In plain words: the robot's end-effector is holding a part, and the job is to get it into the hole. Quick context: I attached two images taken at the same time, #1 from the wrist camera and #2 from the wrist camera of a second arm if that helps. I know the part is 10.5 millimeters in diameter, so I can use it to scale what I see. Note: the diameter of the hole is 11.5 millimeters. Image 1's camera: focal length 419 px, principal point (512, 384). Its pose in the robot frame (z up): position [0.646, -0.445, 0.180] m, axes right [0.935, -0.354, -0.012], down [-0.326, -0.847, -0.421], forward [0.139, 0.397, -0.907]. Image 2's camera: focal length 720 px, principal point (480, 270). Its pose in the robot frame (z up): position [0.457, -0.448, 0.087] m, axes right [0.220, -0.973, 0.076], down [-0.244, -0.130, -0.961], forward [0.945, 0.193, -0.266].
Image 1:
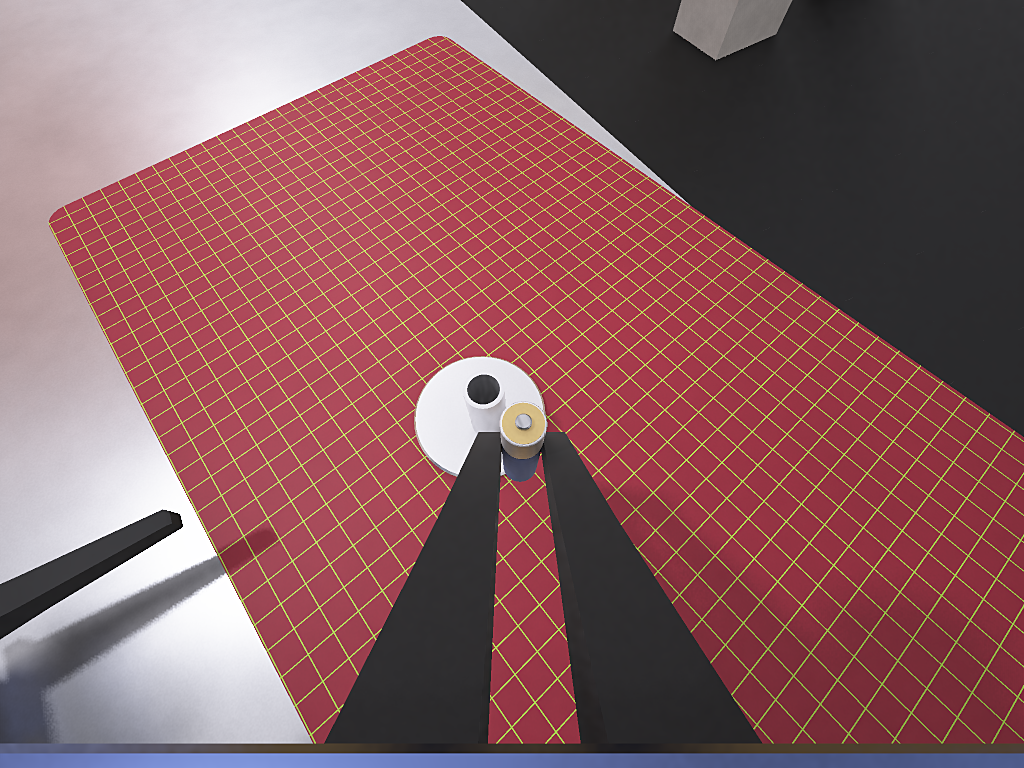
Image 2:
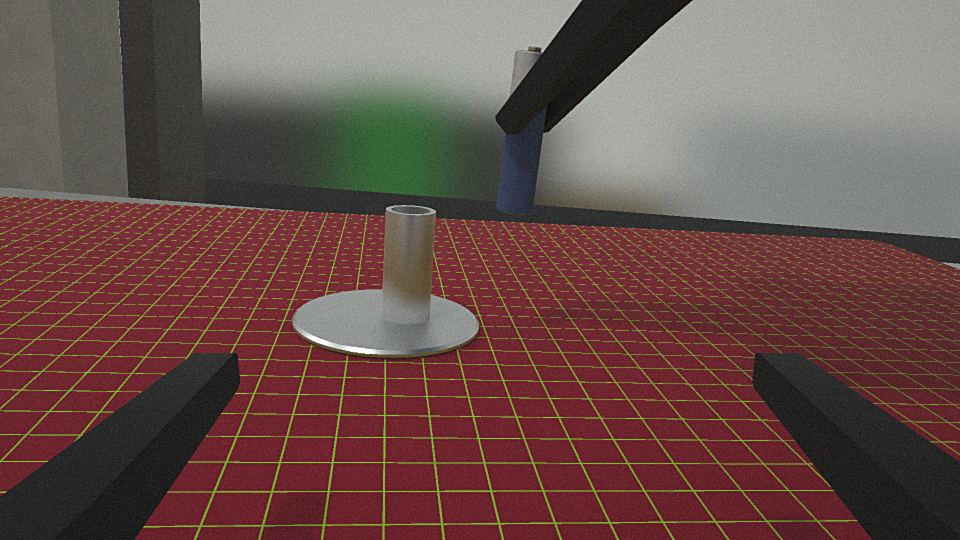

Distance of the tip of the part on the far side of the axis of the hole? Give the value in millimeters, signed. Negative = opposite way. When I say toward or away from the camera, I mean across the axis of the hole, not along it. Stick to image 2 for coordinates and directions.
-5.1

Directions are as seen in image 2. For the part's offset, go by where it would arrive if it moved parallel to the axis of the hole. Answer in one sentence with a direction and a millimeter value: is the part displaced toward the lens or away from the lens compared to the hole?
It is displaced 5.1 mm toward the lens.

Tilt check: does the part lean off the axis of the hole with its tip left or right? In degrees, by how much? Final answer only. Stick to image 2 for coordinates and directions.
left, 2 degrees

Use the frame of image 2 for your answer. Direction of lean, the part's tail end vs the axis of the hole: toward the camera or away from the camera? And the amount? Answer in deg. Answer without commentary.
toward, 1 degree

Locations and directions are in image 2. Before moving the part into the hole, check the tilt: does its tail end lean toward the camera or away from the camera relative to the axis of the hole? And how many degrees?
toward, 1 degree

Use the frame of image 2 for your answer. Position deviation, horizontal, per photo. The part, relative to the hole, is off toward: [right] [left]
Right

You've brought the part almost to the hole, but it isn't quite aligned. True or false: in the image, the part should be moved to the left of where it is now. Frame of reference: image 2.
True

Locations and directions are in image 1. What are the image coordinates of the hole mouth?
(483, 389)

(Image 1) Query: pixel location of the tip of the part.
(519, 465)

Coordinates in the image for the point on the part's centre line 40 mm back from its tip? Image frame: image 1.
(523, 428)

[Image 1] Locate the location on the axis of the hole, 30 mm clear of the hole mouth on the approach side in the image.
(475, 346)

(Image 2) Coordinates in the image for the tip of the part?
(514, 211)

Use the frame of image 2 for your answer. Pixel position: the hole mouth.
(411, 210)

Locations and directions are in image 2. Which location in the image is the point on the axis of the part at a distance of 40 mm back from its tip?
(532, 67)

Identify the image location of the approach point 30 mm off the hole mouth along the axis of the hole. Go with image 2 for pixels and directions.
(416, 105)

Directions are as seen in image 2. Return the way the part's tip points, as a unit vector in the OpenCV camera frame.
[-0.11, 0.96, 0.27]

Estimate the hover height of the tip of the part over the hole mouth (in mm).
2.9 mm

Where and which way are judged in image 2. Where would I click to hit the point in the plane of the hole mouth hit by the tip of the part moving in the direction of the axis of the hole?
(513, 220)

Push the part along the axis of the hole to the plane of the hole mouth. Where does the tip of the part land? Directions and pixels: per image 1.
(519, 467)

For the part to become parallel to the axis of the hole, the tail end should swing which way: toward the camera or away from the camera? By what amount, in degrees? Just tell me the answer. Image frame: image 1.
away, 2 degrees

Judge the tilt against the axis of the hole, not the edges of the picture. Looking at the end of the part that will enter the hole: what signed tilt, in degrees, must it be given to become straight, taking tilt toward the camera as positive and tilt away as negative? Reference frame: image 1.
2°
